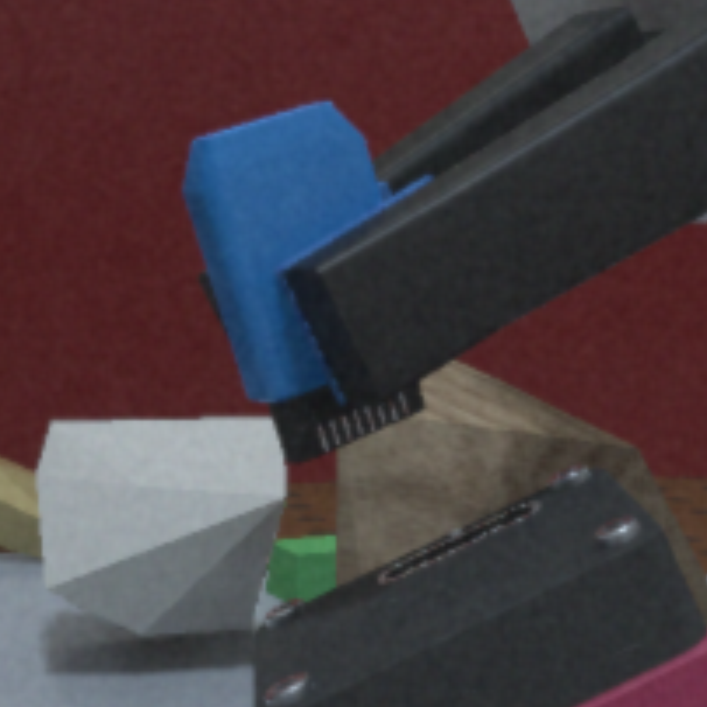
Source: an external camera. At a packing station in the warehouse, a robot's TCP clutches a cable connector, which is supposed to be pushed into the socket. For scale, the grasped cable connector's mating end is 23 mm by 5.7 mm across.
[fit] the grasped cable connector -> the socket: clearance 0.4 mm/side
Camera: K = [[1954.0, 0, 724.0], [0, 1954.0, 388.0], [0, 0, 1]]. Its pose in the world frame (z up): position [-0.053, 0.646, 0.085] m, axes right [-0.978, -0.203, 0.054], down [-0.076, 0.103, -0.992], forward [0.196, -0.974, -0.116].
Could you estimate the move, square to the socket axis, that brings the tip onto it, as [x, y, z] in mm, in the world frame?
[-3.8, -5.5, 2.9]
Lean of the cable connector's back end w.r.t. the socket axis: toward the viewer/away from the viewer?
toward
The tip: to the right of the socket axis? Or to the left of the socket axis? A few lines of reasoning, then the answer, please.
Tip at (357, 434), socket at (460, 541)
Gap along the axis ≈ 21.1 mm
Pushed straight in, it lands at (420, 566)
Its miss has a component of 46.0 px to the left
Scale that way ≈ 7.03 px/mm
Offset = 46.0 / 7.03 = 6.5 mm
Answer: left
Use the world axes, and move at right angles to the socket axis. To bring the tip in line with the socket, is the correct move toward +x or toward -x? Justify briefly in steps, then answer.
Move to the right ≈ 6.5 mm, along [-0.81, -0.39, 0.45]
Move away from the viewer ≈ 3.3 mm, along [0.43, -0.90, 0.00]
x: 6.5 × -0.81 + 3.3 × 0.43 = -3.8 mm
Answer: -x
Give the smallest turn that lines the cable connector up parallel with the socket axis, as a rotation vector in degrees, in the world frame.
[0, 9, -2]
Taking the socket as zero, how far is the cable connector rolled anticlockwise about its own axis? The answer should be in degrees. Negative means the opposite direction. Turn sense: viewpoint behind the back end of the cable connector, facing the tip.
+29
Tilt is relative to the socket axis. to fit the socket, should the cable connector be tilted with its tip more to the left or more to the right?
right
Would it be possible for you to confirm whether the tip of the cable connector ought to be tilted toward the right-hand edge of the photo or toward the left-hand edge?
It ought to be tilted toward the right-hand edge.
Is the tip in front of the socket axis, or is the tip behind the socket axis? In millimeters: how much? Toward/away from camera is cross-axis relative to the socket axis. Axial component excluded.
Unclear from this view: somewhere between 10.0 mm in front and 0.0 mm. A closer look or another angle would help.
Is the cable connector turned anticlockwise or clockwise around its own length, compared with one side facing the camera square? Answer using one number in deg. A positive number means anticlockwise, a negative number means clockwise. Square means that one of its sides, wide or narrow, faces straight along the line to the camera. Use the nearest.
+30
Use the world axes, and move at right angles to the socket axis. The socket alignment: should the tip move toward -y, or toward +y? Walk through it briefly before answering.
Move to the right ≈ 6.5 mm, along [-0.81, -0.39, 0.45]
Move away from the viewer ≈ 3.3 mm, along [0.43, -0.90, 0.00]
y: 6.5 × -0.39 + 3.3 × -0.9 = -5.5 mm
Answer: -y
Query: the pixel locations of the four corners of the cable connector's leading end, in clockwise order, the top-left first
(279, 463), (410, 406), (432, 407), (300, 465)
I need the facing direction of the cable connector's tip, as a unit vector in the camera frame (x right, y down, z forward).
[0.24, 0.94, 0.25]
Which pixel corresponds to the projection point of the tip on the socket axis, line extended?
(398, 411)
